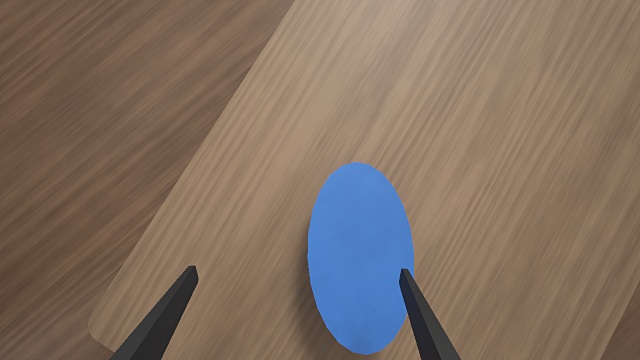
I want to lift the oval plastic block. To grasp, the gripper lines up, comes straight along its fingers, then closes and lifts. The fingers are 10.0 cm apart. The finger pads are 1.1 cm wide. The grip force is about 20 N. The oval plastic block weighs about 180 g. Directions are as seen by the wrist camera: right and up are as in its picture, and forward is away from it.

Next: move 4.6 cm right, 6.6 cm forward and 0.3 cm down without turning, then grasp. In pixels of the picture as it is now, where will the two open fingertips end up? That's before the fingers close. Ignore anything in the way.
[299, 245] and [435, 246]

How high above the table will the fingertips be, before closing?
0.3 cm

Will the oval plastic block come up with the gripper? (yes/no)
yes
